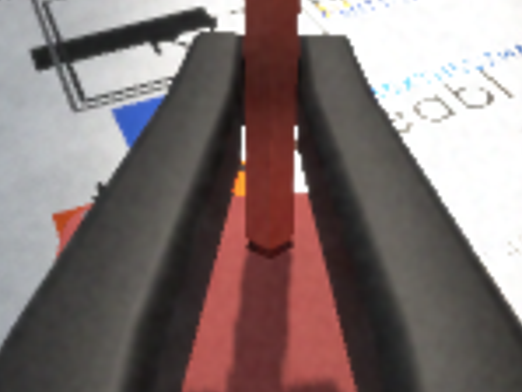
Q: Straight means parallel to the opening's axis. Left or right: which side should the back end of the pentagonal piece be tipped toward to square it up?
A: Left
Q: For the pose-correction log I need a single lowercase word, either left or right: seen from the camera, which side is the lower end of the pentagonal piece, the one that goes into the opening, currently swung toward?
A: left
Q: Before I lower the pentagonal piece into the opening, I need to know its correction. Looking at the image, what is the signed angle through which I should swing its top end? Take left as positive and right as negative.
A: 4.0°
